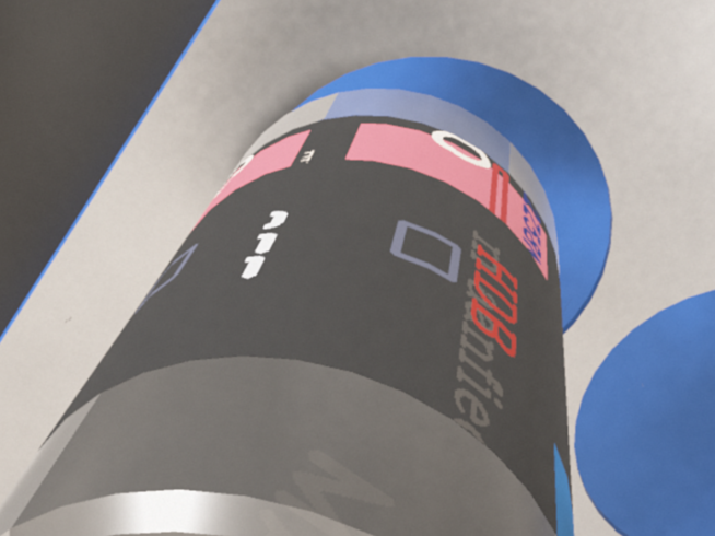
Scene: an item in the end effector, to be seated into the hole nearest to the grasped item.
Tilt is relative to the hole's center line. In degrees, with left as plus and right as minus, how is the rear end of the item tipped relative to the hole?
+7°

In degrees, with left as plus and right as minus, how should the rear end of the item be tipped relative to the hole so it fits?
-7°

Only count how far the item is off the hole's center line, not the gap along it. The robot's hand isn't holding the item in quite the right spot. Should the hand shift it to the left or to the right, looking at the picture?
It should shift it to the right.

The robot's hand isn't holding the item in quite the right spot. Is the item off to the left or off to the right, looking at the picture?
It's off to the left.

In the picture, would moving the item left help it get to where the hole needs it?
No
